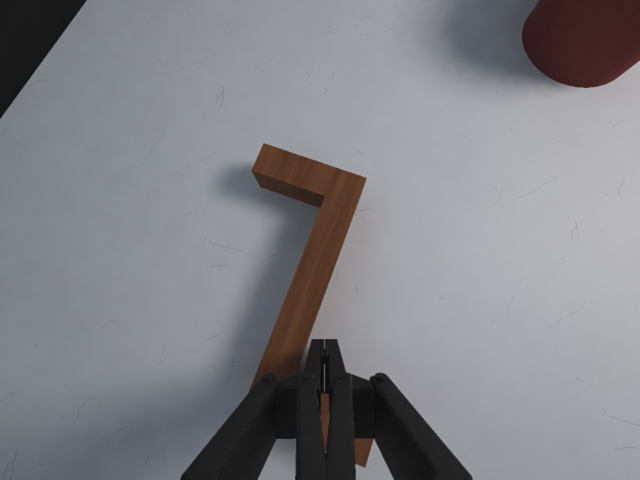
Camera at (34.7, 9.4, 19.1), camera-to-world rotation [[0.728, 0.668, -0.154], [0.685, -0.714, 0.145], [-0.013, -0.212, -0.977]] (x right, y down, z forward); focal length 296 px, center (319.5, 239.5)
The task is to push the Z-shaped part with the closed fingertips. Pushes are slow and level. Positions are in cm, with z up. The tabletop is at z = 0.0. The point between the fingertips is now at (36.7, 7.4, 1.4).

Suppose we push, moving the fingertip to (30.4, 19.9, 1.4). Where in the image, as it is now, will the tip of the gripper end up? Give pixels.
(384, 139)

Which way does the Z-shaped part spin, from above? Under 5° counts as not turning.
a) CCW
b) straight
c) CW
b
